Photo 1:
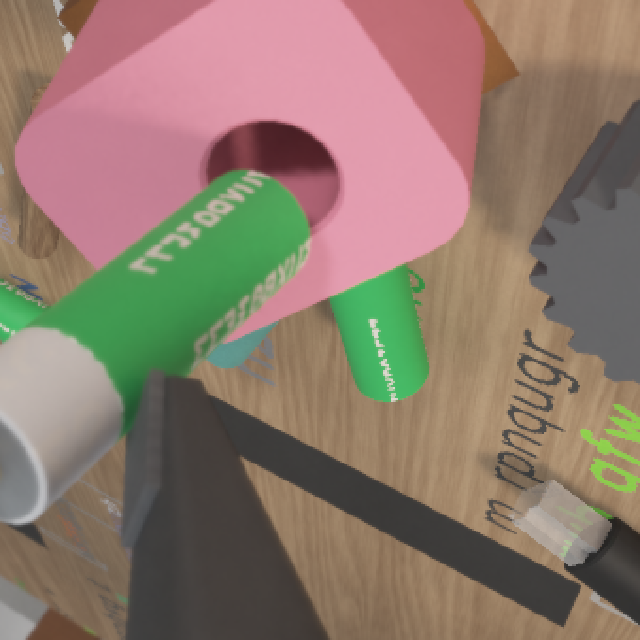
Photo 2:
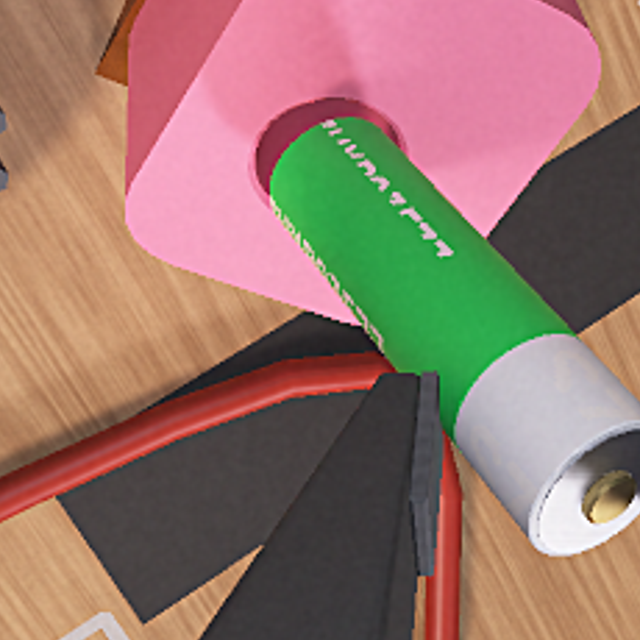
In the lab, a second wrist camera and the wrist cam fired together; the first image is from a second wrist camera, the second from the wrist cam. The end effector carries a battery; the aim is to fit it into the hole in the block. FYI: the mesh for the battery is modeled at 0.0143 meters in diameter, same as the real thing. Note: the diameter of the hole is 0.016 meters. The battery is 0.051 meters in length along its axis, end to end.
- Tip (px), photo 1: (257, 226)
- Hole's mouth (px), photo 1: (271, 183)
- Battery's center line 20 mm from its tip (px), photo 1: (163, 305)
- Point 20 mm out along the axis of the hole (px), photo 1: (238, 288)
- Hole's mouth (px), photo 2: (329, 163)
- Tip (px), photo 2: (330, 174)
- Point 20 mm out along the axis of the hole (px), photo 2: (349, 283)
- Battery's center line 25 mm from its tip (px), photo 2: (450, 313)
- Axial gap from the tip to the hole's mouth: 5.4 mm
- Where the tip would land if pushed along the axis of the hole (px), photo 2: (325, 145)
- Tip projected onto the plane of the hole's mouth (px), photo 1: (265, 199)

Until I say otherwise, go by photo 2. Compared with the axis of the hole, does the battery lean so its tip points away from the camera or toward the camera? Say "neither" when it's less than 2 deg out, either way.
neither

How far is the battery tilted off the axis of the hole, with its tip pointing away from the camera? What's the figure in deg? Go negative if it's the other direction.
-1.1

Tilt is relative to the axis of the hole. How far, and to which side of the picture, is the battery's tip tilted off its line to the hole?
20.5° to the left

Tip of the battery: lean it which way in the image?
Right

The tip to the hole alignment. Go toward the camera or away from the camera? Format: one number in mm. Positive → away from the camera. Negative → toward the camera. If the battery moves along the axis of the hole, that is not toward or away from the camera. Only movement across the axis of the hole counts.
+2.5

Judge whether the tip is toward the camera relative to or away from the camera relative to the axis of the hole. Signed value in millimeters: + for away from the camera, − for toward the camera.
-2.5
